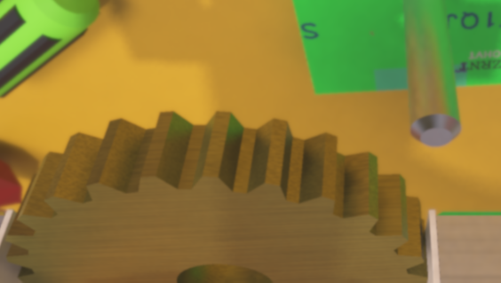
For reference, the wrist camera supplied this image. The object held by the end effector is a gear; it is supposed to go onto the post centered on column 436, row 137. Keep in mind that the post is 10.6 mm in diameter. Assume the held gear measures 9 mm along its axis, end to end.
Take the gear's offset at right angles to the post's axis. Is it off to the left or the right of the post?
left
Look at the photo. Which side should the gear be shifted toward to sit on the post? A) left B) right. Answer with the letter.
B
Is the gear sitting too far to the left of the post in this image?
Yes
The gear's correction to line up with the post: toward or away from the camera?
Away
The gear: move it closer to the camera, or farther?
Farther
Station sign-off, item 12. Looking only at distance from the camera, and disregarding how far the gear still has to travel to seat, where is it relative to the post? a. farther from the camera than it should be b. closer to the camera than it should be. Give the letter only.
b
